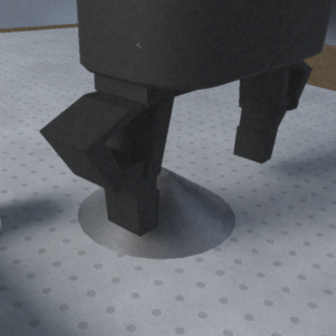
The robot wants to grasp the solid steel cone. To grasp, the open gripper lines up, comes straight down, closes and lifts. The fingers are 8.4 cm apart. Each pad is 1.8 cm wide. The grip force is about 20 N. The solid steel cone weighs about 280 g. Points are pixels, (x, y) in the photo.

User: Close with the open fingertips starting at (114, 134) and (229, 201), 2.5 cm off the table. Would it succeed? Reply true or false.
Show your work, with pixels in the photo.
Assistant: Way in: clear.
Between the pads: nothing. They close 0.4 cm short of it.
Answer: false
